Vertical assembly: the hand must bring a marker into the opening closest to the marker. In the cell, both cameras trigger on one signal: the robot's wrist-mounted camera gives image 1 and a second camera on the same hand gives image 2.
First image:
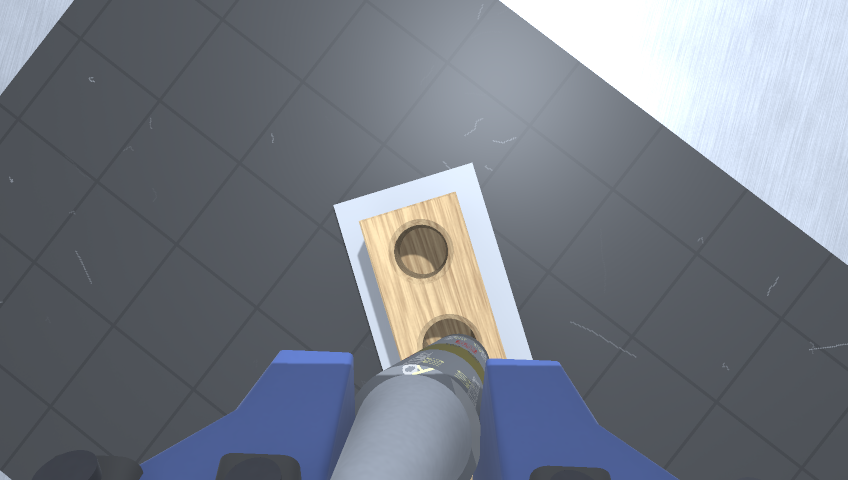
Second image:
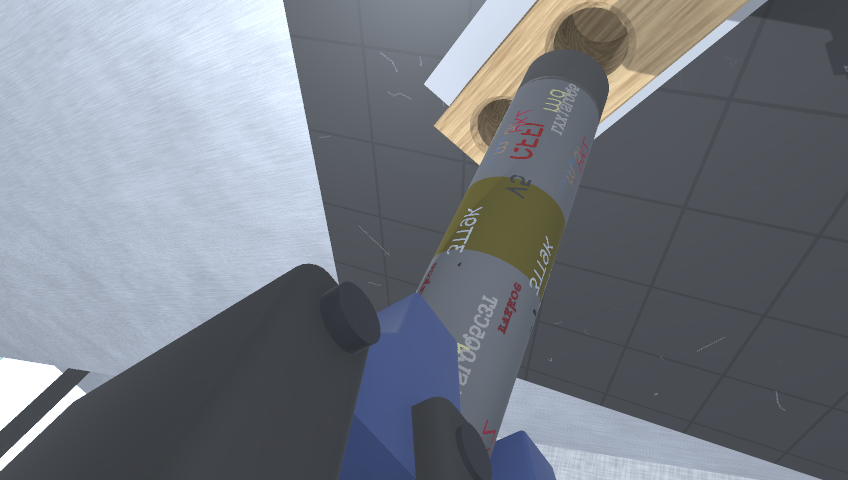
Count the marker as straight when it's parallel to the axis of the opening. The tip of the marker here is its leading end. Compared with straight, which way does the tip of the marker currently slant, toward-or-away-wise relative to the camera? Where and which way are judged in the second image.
Toward the camera

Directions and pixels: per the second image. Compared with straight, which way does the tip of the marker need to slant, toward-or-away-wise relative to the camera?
Away from the camera

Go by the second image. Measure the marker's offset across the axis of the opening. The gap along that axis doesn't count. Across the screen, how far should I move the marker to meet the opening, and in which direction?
1.3 mm to the right

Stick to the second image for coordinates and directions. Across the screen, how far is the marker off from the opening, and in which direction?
1.3 mm to the left

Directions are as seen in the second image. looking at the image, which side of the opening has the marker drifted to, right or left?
left

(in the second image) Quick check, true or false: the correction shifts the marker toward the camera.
False
